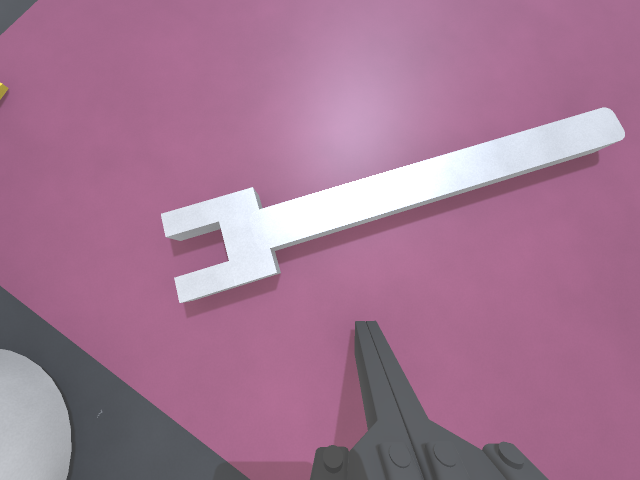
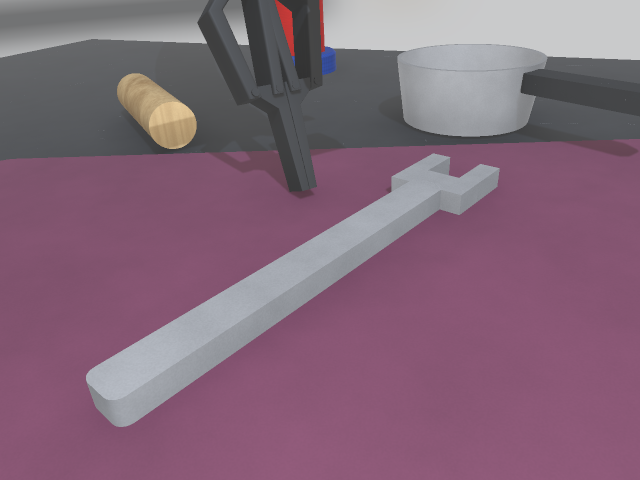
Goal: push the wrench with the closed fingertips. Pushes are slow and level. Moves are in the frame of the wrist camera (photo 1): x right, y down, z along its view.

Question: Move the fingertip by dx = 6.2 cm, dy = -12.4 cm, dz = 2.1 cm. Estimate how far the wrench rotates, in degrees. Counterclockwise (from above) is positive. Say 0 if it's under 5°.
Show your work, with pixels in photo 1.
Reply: The push goes from [365, 337] to [464, 111].
In photo 1, it goes mostly up.
The center of mass is at [383, 195].
The push's line passes right of the center of mass.
Pushing up, right of the center of mass, turns it counterclockwise.
Answer: 21
